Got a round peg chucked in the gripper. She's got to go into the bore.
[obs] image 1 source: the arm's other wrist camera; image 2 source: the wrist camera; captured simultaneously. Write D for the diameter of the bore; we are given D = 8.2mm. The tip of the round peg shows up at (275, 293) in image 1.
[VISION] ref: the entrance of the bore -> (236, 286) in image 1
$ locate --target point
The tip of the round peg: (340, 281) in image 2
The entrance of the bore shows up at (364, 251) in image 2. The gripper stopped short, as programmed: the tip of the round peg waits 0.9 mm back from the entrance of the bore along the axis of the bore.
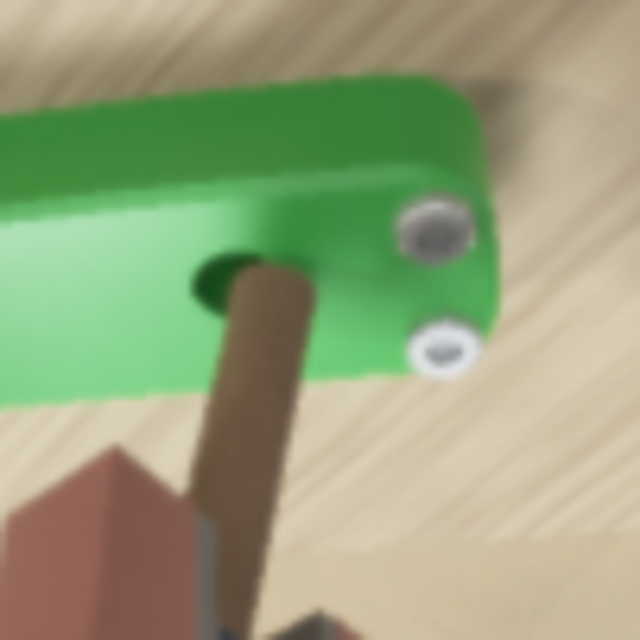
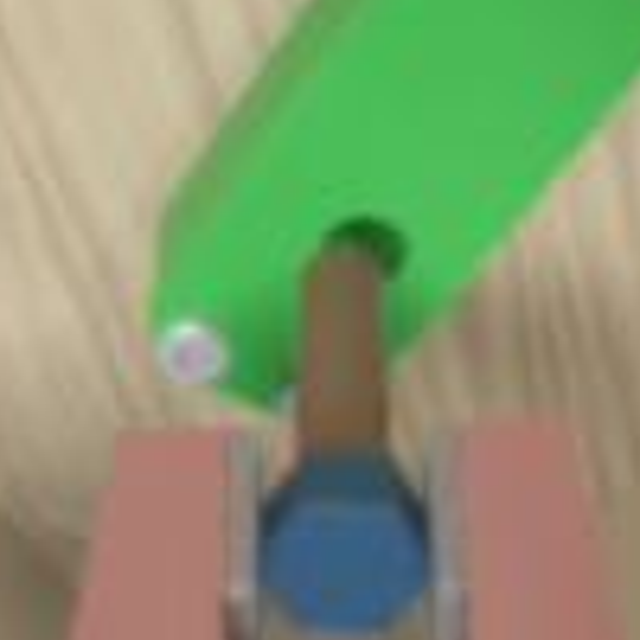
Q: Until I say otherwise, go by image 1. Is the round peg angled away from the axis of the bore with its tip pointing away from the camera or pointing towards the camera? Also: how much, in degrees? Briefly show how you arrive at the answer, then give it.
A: If it were straight, the round peg would be seen about 41° from end-on
It's seen about 49° from end-on
Its tail end leans 49 - 41 = 8° away from the camera, so its tip points towards the camera
=> 8° towards
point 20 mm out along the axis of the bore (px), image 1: (231, 452)
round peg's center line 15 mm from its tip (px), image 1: (246, 430)
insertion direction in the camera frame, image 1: [0.04, -0.75, 0.67]
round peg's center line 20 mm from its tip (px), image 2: (342, 395)
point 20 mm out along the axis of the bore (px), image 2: (369, 404)
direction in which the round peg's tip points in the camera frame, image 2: [0.00, -0.51, 0.86]
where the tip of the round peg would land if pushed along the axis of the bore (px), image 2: (340, 275)
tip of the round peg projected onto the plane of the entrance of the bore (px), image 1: (275, 286)
